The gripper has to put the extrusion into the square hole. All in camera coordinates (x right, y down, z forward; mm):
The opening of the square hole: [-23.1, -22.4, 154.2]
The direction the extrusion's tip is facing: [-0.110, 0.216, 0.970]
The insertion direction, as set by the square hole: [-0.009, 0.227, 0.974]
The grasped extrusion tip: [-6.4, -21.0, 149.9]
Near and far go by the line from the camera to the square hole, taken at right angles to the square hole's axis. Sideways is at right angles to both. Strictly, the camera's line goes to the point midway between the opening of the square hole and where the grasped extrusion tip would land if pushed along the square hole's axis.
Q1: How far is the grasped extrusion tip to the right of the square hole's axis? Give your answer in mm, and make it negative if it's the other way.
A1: 16
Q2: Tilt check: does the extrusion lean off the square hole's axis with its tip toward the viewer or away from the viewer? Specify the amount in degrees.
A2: away, 1.9°
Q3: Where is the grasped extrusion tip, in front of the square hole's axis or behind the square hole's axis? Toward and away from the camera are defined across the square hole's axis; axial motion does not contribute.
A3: in front
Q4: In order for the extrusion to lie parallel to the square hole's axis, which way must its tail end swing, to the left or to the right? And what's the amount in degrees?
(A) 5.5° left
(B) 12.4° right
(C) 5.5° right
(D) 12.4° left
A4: A
